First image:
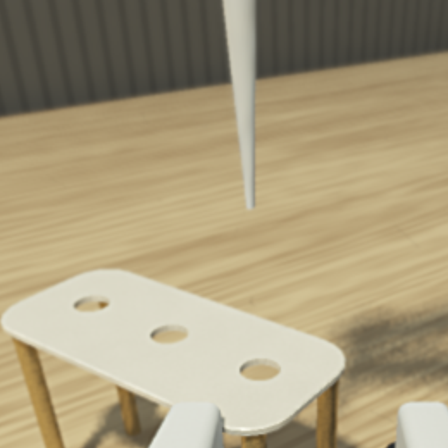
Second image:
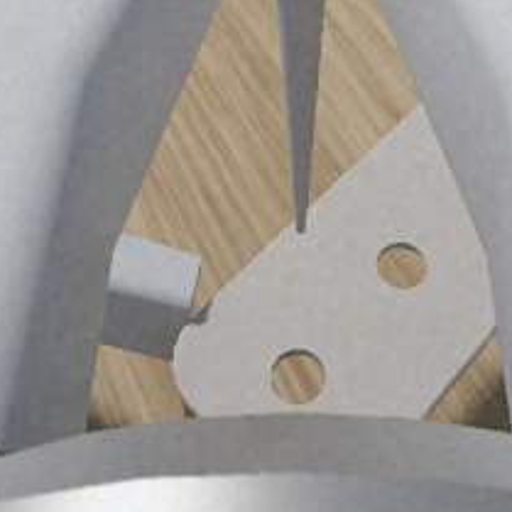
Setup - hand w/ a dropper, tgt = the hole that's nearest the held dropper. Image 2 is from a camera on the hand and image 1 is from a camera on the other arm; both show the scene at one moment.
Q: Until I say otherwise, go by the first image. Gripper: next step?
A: It's lined up and straight, so slide it straight in.
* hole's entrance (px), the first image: [260, 369]
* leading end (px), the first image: [250, 207]
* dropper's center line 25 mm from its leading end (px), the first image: [242, 55]
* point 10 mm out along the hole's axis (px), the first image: [258, 328]
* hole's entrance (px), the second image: [298, 376]
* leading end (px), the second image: [300, 229]
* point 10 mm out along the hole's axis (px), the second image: [297, 337]
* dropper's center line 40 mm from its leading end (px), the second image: [300, 21]
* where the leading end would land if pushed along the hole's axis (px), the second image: [300, 374]
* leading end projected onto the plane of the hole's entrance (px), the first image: [258, 368]
